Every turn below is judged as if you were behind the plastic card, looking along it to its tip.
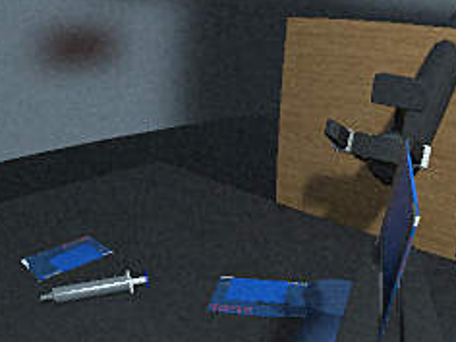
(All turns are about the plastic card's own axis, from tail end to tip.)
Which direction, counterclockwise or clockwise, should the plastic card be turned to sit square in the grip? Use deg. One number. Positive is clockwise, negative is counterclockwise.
-15

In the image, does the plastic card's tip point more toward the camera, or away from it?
away
